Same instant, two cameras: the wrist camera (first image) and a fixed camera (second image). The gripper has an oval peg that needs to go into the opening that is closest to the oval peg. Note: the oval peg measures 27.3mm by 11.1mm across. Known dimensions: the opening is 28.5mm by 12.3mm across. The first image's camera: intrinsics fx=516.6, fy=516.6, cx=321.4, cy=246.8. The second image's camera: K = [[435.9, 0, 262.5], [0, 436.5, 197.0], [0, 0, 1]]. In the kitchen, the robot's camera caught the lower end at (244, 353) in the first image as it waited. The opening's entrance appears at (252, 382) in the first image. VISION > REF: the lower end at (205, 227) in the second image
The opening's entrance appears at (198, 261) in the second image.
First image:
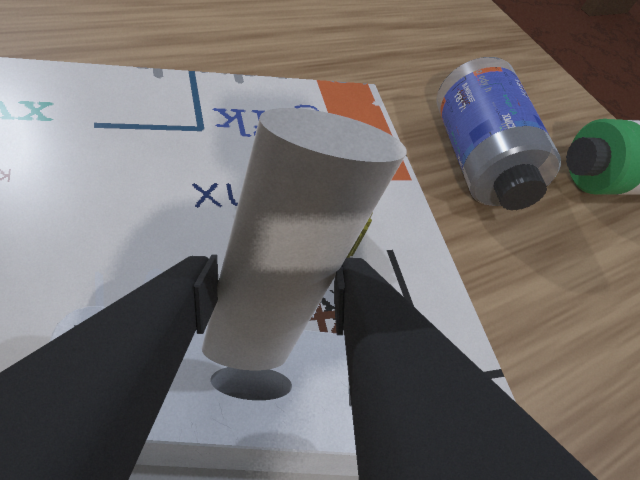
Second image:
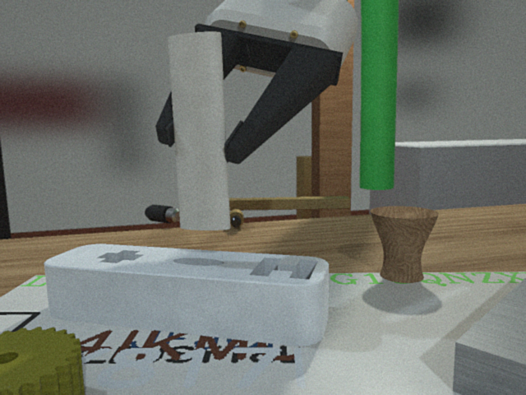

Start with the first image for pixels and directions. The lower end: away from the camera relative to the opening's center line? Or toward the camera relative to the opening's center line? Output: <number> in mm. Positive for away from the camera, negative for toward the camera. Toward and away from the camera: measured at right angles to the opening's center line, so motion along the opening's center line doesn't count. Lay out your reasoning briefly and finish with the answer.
The first image: lower end at (244, 353), opening at (252, 382)
The second image: lower end at (205, 227), opening at (198, 261)
Let g be the gap along the axis, d the offset away from the first image's camera, and s the offset to the right in the first image
s ≈ -5.8 mm
In the first image it looks 7.4 mm out along the axis: 0.38 g + 0.92 d + 0.04 s = 7.4
In the second image it looks 16.9 mm out along the axis: 0.96 g - 0.22 d + 0.19 s = 16.9
Solving: g = 18.9 mm, d = 0.5 mm
=> 0.5

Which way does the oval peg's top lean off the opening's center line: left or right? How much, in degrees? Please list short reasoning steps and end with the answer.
Lower end at (244, 353)
50 mm back along its center line: (279, 269)
If it were straight, that would be at (275, 268)
The difference has a component of 4.3 px right
At about 4.12 px/mm, that's 4.3 / 4.12 = 1.0 mm
Its top leans asin(1.0 / 50) = 1° that way, so its lower end points left
=> Right, 1 degree
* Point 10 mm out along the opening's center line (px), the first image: (256, 371)
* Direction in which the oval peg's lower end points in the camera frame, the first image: [-0.28, 0.57, 0.77]
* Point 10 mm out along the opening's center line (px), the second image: (197, 243)
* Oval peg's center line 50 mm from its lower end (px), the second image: (199, 129)
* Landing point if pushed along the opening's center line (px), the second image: (206, 263)
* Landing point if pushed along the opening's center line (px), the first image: (236, 375)

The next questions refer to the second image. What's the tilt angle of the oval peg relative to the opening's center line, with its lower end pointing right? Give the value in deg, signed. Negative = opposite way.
1
